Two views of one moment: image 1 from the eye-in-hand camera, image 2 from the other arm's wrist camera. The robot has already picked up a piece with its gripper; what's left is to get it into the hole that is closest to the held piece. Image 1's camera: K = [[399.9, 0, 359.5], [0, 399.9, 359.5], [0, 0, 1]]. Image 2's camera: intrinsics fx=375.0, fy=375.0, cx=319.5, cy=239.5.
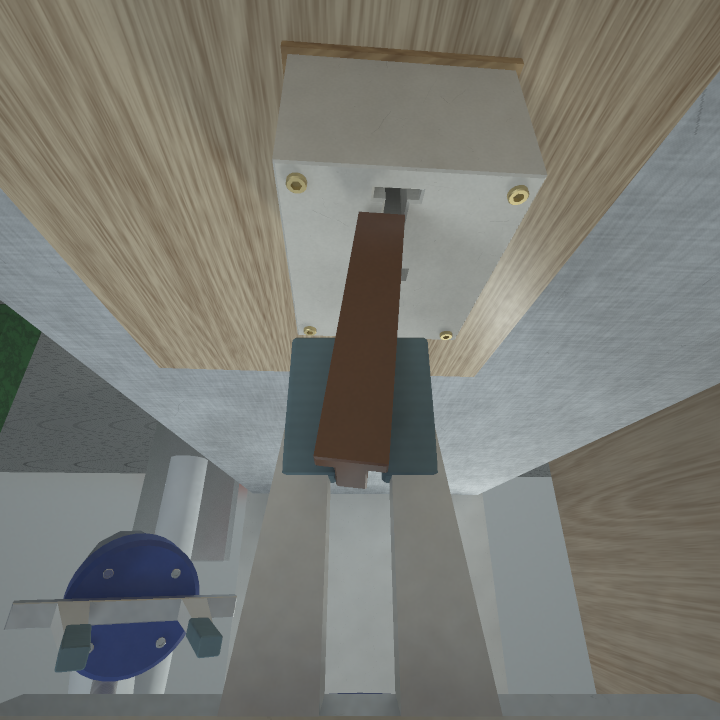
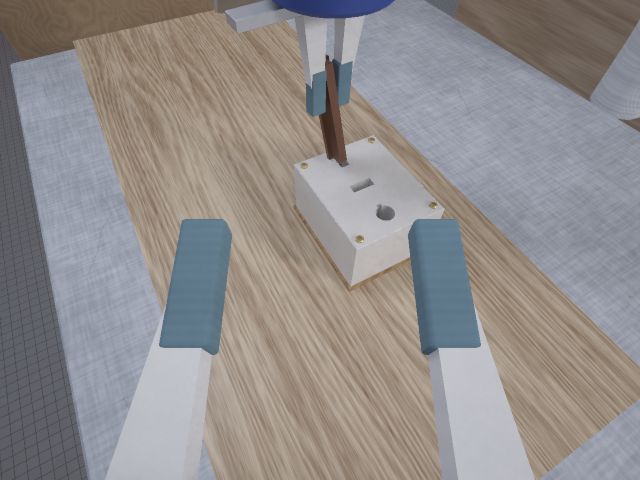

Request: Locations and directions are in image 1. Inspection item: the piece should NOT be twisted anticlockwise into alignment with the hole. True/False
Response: True
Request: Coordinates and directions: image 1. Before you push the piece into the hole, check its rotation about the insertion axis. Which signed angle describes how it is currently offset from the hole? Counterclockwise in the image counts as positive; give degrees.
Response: +3.7°
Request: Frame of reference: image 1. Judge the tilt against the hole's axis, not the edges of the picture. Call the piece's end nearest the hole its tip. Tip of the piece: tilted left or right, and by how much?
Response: Right by 5.0°
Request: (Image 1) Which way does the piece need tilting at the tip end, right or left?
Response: Left
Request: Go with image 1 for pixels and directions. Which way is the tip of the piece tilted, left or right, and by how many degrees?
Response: Right, 5.0 degrees
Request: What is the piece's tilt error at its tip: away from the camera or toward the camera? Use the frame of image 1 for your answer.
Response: The tip is off by 10.8° away from the camera.
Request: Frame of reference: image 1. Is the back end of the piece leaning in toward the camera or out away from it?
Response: toward
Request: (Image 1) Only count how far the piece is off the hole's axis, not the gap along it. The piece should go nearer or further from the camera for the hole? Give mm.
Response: Nearer, 2 mm.
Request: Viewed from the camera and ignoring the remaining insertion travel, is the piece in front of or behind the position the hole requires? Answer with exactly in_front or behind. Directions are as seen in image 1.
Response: behind
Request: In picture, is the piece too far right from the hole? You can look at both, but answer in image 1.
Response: No
